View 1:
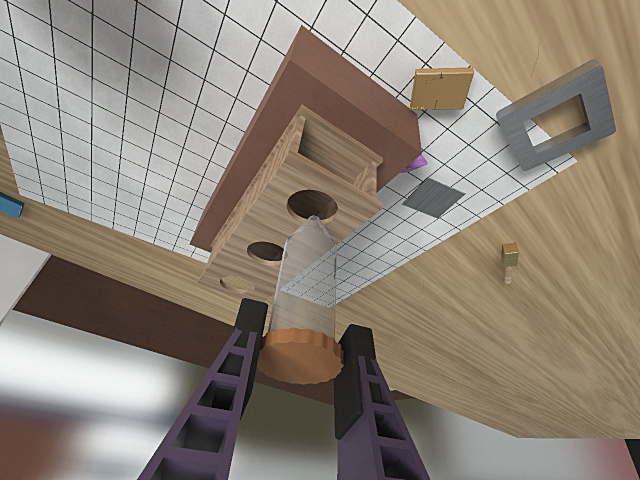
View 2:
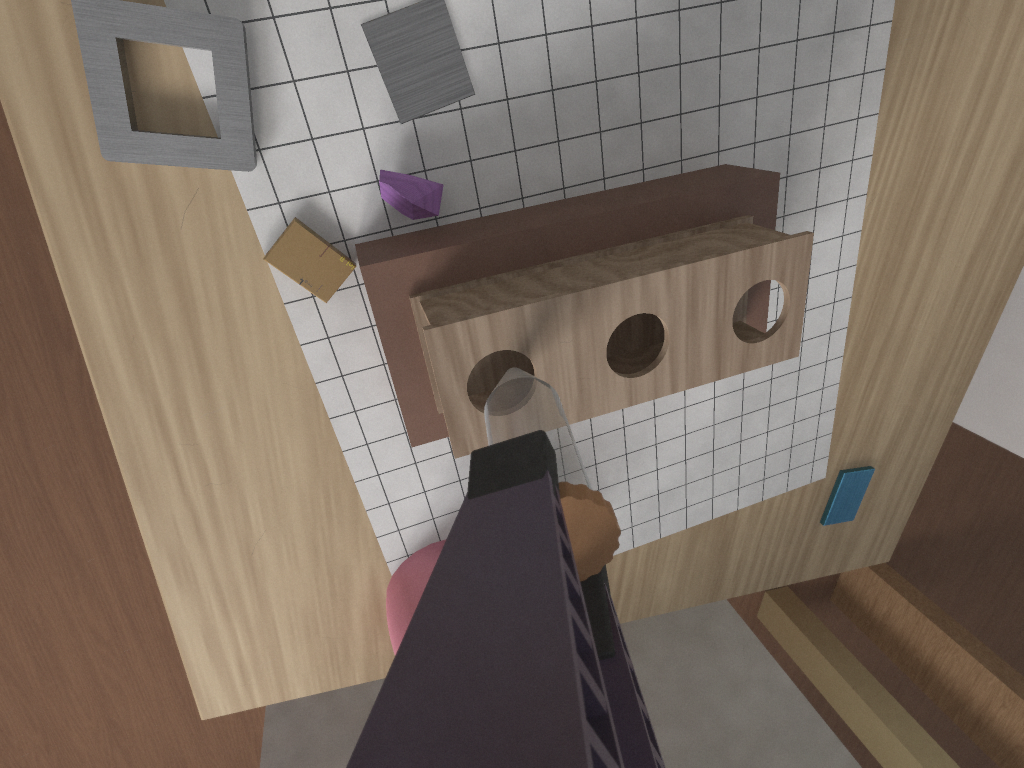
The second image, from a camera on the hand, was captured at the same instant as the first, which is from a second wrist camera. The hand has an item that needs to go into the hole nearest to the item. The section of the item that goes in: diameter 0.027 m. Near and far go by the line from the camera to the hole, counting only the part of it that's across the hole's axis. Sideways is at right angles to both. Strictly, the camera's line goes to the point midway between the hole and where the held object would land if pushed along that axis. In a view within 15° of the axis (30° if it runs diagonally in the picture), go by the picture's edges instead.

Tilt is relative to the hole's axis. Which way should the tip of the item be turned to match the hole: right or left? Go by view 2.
Left
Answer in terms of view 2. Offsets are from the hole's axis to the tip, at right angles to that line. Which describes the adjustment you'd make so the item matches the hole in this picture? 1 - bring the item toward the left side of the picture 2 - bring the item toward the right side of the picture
1
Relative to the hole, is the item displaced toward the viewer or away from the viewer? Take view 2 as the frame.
Toward the viewer
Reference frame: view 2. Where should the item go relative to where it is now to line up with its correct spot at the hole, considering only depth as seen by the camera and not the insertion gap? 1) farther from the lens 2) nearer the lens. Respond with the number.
1
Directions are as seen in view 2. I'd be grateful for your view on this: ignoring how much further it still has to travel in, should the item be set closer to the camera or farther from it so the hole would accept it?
farther
